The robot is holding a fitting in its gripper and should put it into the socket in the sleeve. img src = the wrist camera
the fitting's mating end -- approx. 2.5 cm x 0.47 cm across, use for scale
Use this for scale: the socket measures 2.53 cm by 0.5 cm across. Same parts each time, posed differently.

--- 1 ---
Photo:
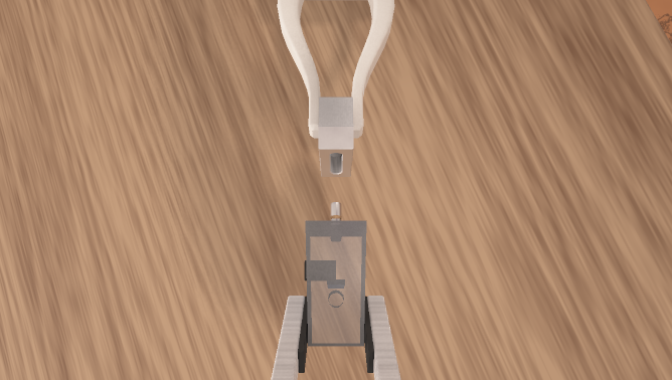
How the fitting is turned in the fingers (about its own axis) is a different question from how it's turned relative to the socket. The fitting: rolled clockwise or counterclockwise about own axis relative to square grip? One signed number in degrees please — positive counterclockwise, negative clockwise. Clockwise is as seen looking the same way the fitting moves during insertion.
0

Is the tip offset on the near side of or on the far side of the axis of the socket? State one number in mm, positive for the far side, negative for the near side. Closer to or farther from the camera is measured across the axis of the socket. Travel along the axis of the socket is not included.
0

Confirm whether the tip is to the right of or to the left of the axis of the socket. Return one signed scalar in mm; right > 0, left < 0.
0

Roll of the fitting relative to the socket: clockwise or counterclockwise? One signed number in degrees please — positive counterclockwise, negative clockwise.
0

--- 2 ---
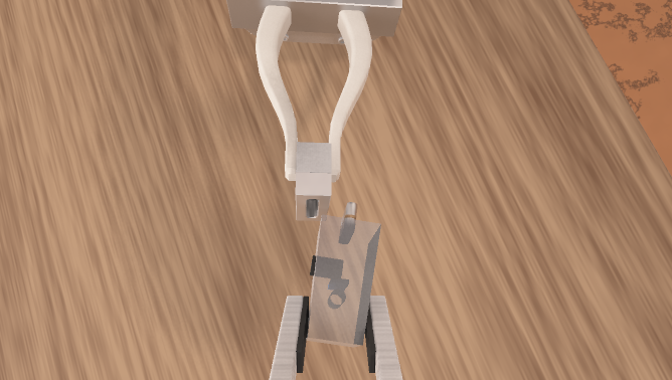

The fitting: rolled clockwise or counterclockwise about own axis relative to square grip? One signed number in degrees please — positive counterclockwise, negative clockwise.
-6

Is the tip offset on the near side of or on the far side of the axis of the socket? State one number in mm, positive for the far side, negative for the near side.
2

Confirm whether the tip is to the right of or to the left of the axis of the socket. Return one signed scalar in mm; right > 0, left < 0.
17

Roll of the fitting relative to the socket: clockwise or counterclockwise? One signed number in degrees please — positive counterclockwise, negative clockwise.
-1

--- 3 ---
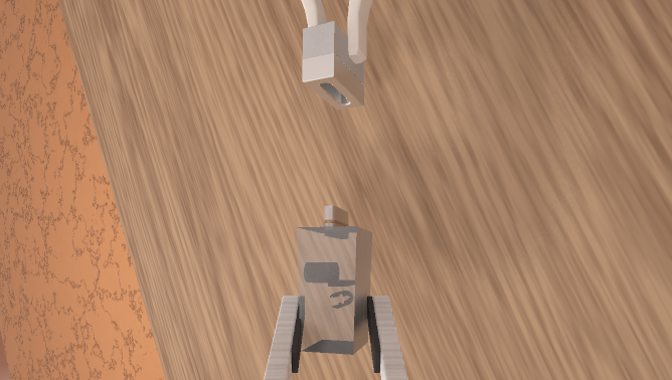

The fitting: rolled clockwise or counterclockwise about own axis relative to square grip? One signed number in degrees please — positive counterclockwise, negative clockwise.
16

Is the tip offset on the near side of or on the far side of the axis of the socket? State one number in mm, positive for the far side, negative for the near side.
-2

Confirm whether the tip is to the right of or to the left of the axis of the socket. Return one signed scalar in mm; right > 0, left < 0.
1

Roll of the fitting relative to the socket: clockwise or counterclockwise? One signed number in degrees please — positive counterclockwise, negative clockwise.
-8

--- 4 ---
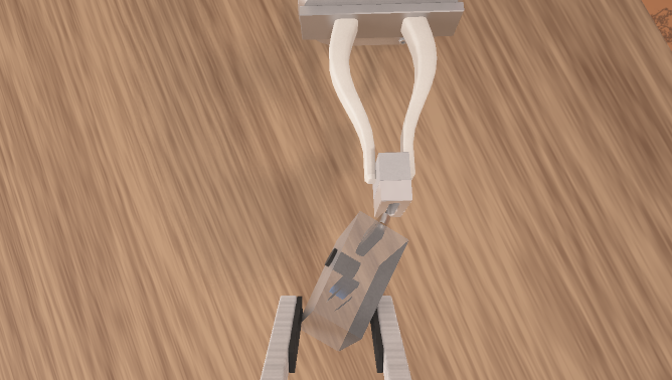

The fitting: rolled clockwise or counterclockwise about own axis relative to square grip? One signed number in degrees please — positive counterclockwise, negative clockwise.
-20

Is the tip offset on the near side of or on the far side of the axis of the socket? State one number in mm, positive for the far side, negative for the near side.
-13

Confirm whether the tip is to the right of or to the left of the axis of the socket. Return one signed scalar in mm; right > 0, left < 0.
-7

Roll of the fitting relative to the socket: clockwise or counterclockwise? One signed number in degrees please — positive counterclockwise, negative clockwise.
-15
